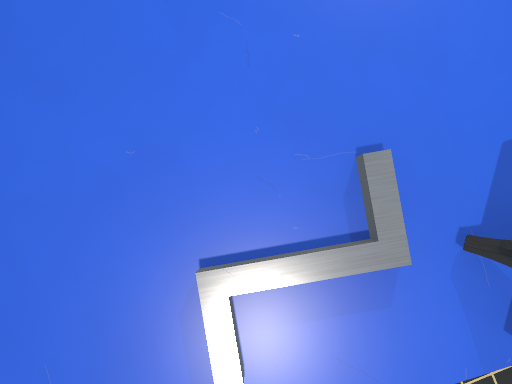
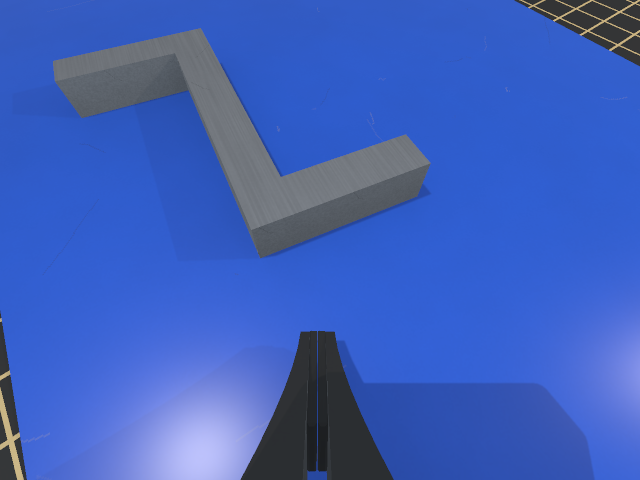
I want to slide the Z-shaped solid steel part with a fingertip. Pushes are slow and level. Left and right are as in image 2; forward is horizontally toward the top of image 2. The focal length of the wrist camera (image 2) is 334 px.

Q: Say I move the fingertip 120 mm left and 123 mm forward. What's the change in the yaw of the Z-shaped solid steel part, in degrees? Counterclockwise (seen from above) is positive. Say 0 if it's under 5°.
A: -10

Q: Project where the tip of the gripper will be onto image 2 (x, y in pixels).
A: (57, 75)
